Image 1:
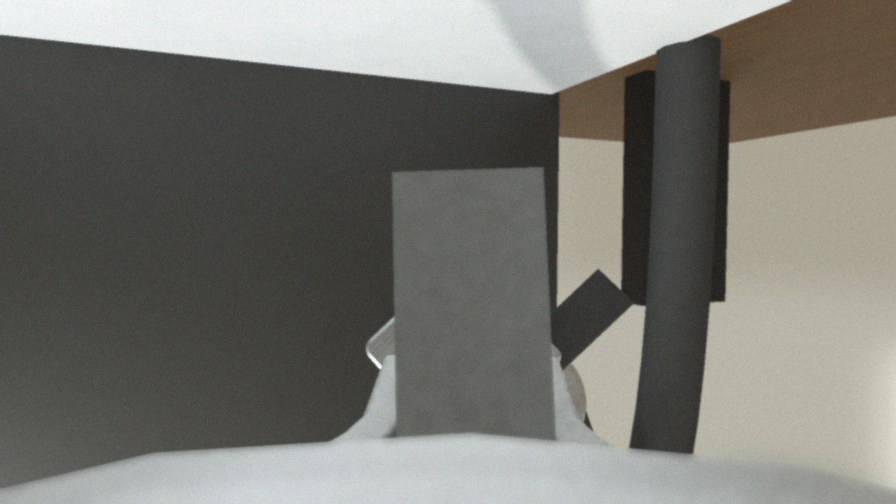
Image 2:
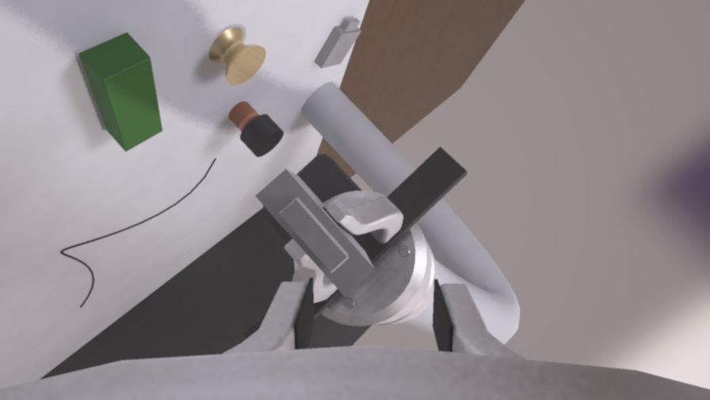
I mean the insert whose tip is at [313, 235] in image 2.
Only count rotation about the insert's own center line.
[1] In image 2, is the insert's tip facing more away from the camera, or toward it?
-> Toward
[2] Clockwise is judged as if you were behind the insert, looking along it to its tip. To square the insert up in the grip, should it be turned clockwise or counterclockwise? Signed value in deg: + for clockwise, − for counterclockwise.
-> 2
